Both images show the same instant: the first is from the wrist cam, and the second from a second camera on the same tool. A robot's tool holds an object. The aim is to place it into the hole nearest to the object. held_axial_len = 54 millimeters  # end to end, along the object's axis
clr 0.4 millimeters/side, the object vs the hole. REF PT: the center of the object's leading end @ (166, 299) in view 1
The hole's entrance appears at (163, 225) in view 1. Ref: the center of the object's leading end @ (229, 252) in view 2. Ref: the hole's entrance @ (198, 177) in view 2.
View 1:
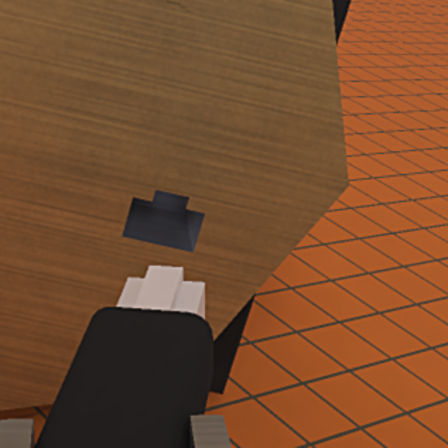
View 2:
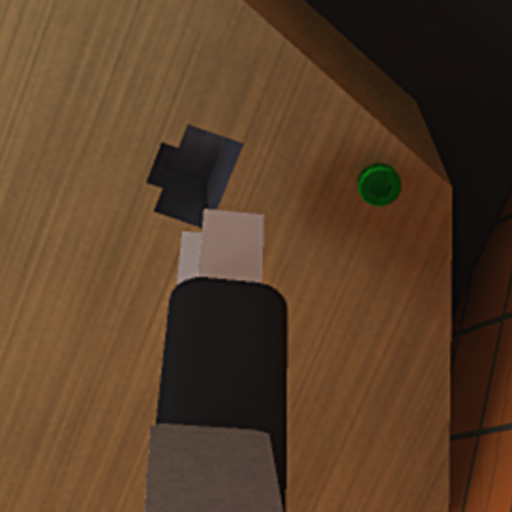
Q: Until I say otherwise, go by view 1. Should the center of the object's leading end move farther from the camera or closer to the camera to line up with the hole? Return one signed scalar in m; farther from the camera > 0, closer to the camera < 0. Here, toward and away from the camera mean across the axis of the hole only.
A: -0.0033
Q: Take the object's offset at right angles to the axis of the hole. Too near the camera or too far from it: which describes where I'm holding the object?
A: Too far from it.
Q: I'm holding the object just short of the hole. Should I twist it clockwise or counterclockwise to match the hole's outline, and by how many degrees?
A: Clockwise, 16 degrees.
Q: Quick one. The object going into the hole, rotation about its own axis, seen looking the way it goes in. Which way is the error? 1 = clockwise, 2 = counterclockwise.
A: 2
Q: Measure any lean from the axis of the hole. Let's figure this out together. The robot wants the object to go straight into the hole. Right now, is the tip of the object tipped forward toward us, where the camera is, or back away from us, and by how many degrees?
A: Back away from us, 4 degrees.
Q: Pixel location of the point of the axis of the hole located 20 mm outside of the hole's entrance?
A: (173, 282)
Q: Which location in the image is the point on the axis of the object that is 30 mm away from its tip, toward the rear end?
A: (133, 403)
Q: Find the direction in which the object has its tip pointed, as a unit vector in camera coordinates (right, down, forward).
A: [0.23, -0.26, 0.94]
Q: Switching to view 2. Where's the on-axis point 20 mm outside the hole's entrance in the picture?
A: (200, 247)
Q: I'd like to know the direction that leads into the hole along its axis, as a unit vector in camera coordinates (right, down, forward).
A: [0.04, -0.30, 0.95]
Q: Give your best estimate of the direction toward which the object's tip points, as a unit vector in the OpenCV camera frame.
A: [0.10, -0.50, 0.86]
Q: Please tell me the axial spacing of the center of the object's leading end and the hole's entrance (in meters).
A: 0.0188 m
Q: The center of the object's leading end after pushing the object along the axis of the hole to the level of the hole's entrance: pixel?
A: (225, 186)
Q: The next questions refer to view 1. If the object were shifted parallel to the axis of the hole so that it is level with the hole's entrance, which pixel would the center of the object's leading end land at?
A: (157, 243)
